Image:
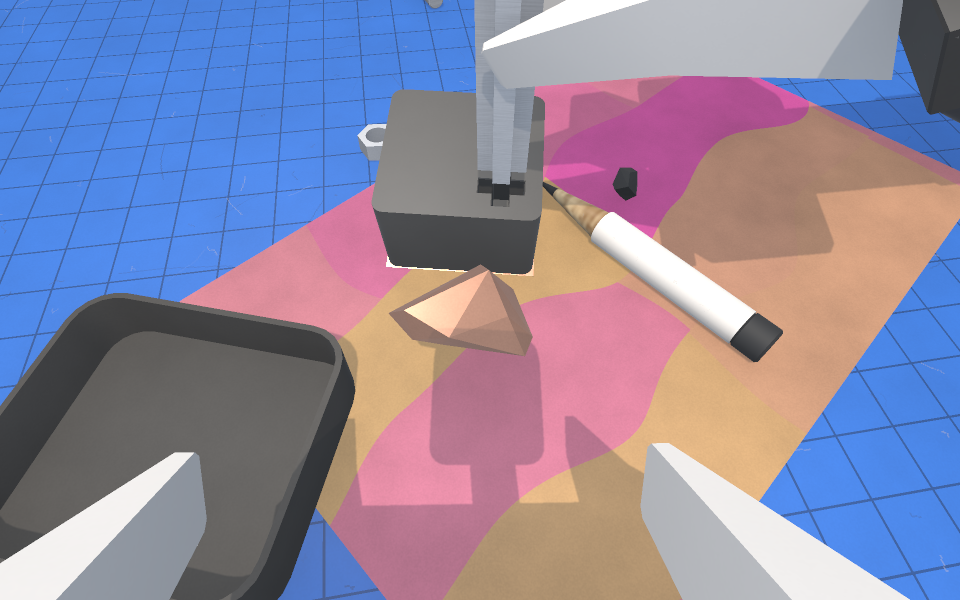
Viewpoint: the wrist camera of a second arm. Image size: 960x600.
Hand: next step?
It's lined up and straight, so slide it straight in.

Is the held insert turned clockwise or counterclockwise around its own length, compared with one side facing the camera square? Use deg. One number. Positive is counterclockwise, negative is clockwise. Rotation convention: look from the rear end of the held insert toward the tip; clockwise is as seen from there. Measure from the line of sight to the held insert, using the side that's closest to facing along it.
-1

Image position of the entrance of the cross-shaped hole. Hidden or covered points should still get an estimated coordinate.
(501, 186)

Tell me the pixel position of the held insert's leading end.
(502, 165)

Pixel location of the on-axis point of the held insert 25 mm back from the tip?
(504, 119)

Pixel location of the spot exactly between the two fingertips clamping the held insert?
(493, 41)

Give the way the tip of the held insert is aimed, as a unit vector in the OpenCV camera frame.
[0.01, 0.44, 0.90]

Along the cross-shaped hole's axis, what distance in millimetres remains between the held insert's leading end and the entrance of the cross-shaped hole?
13.3 mm

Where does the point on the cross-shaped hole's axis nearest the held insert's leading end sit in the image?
(502, 165)

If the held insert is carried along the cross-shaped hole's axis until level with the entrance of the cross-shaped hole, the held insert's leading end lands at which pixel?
(501, 186)

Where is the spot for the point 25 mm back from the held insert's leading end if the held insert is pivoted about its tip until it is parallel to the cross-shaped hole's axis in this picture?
(504, 120)

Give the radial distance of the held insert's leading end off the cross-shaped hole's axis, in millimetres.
0.0
